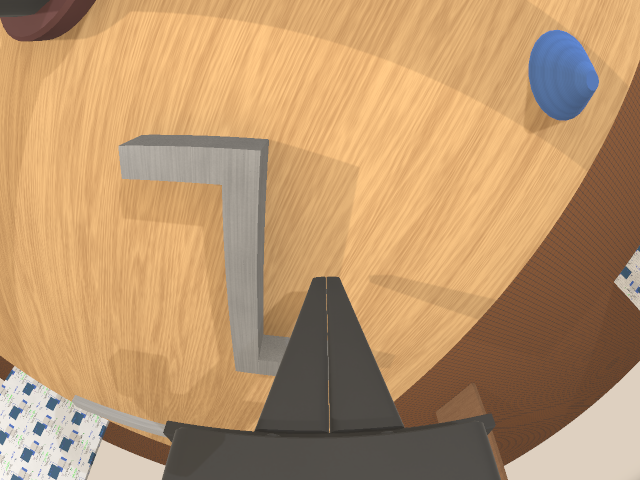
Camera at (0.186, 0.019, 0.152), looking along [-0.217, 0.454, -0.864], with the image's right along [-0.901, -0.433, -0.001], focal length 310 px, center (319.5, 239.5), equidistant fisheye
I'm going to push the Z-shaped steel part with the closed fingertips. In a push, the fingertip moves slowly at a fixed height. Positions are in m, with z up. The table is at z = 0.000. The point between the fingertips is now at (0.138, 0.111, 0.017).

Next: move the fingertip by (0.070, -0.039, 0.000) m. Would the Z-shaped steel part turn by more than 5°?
Yes

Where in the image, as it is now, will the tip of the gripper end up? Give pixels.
(226, 164)
